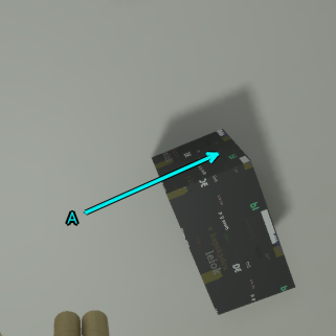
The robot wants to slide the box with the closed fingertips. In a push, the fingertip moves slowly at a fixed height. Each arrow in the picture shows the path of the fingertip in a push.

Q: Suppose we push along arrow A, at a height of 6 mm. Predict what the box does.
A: It slides, and turns clockwise by about 55° (seen from above).
